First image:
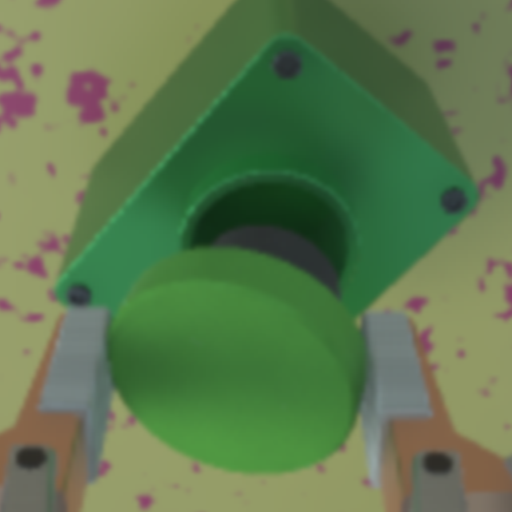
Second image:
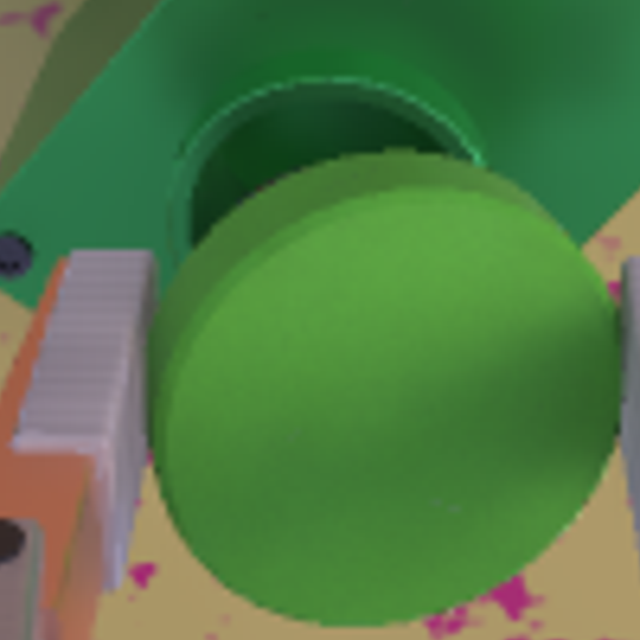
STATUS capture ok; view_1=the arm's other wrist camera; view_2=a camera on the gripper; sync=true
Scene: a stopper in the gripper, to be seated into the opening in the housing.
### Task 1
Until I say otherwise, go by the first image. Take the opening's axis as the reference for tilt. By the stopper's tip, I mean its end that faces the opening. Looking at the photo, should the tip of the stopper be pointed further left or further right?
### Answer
It should be pointed further left.
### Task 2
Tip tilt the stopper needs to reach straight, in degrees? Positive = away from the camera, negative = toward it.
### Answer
+5°
